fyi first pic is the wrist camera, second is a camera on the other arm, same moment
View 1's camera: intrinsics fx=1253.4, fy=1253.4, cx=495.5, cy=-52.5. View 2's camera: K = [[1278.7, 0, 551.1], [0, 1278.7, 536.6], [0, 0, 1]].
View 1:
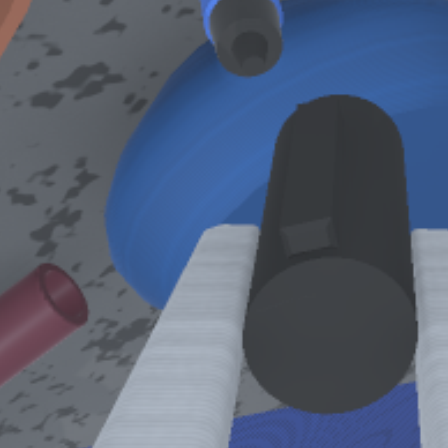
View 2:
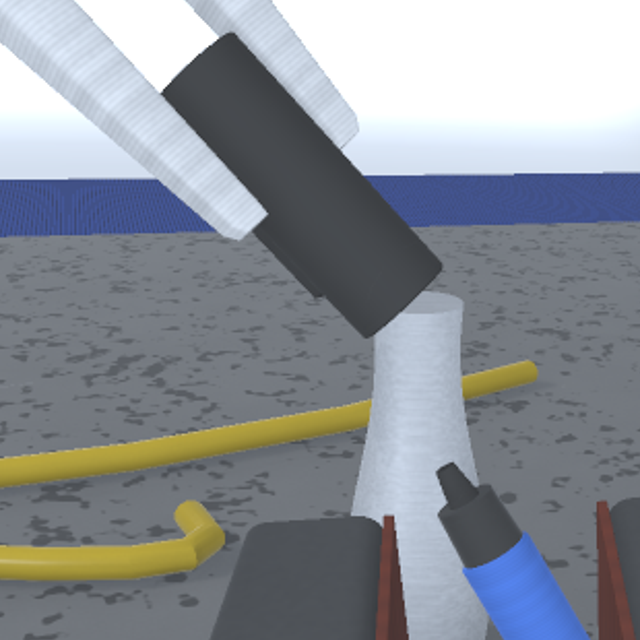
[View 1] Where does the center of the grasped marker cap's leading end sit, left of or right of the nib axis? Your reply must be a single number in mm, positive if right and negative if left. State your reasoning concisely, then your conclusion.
Leading end at (339,153), nib at (253,66)
Gap along the axis ≈ 19.0 mm
Pushed straight on, it lands at (312,68)
Its miss has a component of 56.3 px right
Scale that way ≈ 9.0 px/mm
Offset = 56.3 / 9.0 = 6.3 mm
So: +6.3
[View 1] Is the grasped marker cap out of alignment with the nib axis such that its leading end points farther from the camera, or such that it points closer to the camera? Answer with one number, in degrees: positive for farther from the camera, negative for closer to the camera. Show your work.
If it were straight, the grasped marker cap would be seen about 32° from end-on
It's seen about 23° from end-on
Its rear end leans 32 - 23 = 9° closer to the camera, so its leading end points farther from the camera
So: +9
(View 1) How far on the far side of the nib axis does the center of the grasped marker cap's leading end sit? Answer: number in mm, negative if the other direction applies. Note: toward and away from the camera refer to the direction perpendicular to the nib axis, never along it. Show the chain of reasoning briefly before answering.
View 1: leading end at (339,153), nib at (253,66)
View 2: leading end at (404,302), nib at (444,467)
Let g be the gap along the axis, d the offset away from view 1's camera, and s the offset to the right in view 1
s ≈ 6.3 mm
In view 1 it looks 10.5 mm out along the axis: 0.46 g + 0.89 d - 0.04 s = 10.5
In view 2 it looks 19.2 mm out along the axis: 0.98 g - 0.15 d + 0.15 s = 19.2
Solving: g = 19.0 mm, d = 2.3 mm
So: +2.3
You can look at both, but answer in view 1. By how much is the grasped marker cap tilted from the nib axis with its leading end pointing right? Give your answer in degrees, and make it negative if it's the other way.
+8
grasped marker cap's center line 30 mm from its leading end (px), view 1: (332,307)
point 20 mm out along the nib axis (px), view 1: (273,157)
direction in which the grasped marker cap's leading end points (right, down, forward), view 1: [-0.10, -0.24, 0.97]
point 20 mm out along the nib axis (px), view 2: (358,322)
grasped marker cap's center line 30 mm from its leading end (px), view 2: (220,103)
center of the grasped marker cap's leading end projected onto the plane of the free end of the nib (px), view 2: (483,438)
